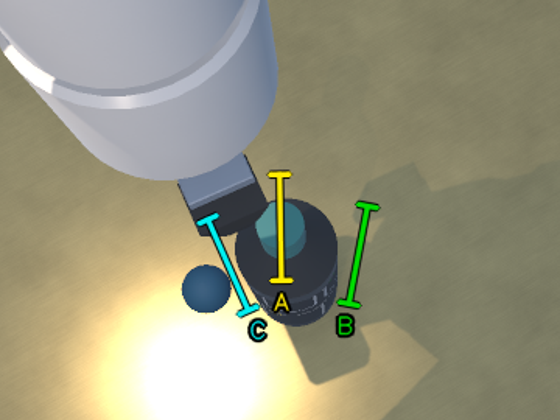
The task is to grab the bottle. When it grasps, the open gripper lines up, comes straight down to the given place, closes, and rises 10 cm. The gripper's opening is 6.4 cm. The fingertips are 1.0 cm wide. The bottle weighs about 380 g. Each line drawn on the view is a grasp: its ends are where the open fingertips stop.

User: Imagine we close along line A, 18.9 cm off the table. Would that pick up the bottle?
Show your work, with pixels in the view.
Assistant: Open fingertips: (279, 174) and (281, 280)
Way in: clear.
The fingers overlap it by 0.4 cm from their tips.
Width at the pads: 2.7 cm
Once gripped, the pads press on it head-on.
Weight: about 380 g
Center of mass: (291, 266), 0.0 cm horizontally from the middle of where it's gripped
The pads can hold that.
Answer: Yes.
